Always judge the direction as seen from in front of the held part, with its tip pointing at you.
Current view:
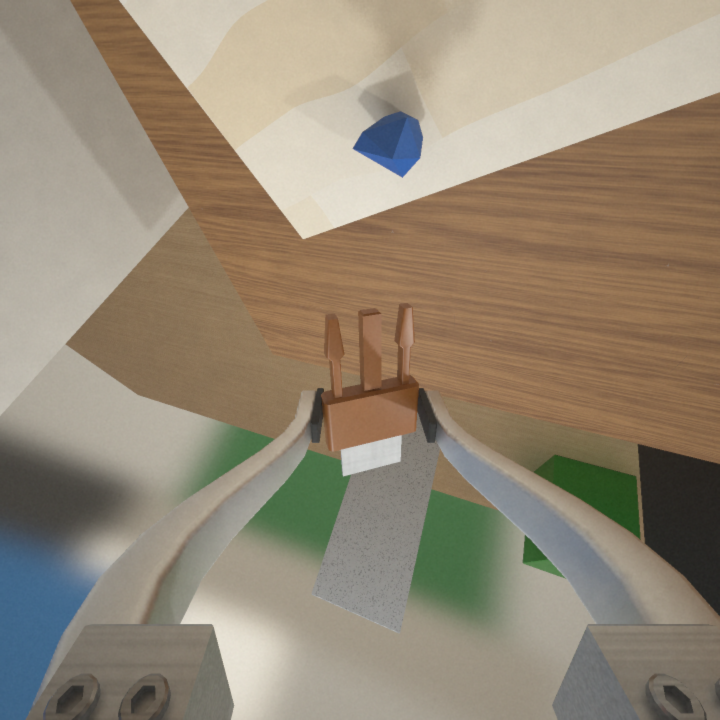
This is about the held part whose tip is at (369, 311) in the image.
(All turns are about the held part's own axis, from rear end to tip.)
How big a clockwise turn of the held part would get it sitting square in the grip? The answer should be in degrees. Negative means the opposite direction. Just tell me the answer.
+17
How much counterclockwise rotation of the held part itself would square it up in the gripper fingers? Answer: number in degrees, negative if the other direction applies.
-17
